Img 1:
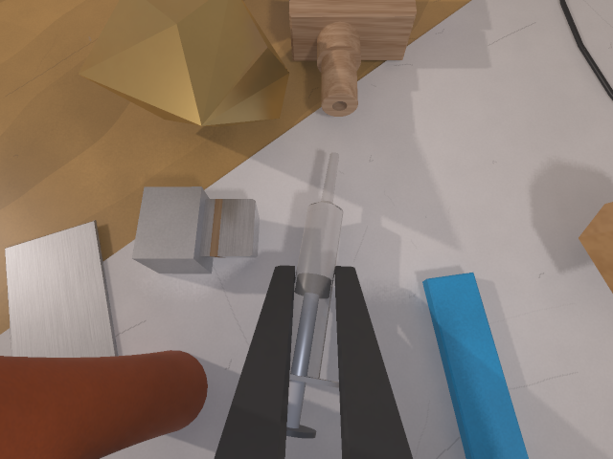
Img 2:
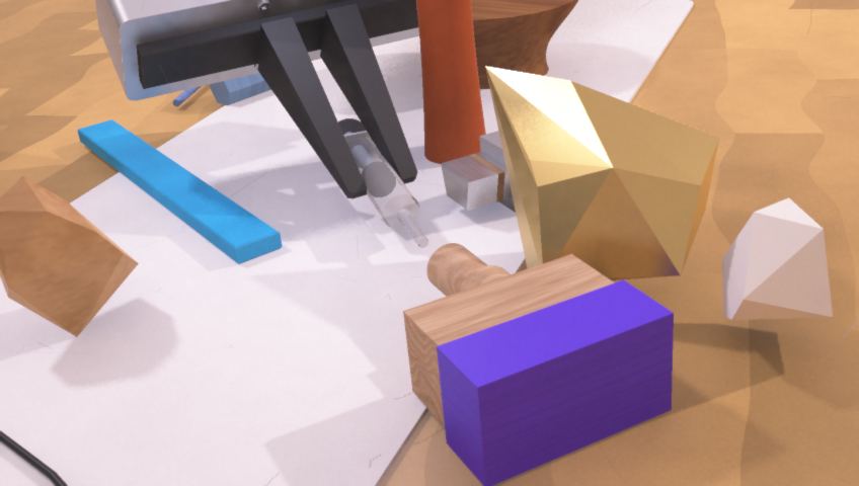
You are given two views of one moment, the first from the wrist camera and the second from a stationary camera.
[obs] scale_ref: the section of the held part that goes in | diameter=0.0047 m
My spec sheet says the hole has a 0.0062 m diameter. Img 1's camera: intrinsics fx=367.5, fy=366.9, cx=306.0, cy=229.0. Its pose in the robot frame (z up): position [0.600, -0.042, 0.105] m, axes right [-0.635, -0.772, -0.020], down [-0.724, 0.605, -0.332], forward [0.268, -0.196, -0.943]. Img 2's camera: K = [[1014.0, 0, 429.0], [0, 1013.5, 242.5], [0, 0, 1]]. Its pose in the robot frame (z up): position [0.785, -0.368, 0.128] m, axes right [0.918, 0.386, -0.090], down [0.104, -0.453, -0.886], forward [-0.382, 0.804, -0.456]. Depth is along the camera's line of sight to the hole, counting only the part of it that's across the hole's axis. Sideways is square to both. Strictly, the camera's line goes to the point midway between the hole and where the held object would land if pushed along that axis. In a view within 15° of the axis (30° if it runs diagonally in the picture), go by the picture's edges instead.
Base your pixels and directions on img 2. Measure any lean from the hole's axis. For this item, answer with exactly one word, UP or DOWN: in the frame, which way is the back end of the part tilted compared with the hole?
UP
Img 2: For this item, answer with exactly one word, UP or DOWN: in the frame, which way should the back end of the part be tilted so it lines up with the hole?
DOWN
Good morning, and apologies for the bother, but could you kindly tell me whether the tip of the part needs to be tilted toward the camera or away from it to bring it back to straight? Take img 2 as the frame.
Away
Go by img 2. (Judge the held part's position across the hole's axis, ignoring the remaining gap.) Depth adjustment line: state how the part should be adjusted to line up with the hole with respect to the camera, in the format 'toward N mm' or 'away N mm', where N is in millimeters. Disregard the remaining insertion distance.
toward 3.1 mm
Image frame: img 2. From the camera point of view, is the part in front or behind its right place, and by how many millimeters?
Behind, 3.1 mm
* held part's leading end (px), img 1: (334, 155)
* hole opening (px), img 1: (339, 106)
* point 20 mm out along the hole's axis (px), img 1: (340, 147)
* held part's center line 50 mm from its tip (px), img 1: (315, 273)
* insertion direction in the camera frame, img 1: [0.01, -0.94, 0.33]
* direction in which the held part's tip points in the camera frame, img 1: [0.17, -0.92, 0.35]
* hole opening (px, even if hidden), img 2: (448, 265)
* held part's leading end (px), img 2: (423, 242)
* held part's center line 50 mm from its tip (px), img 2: (381, 184)
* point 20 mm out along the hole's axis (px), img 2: (419, 241)
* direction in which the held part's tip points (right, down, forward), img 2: [0.31, 0.44, -0.84]
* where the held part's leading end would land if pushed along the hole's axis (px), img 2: (454, 269)
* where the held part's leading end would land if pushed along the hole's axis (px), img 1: (334, 109)
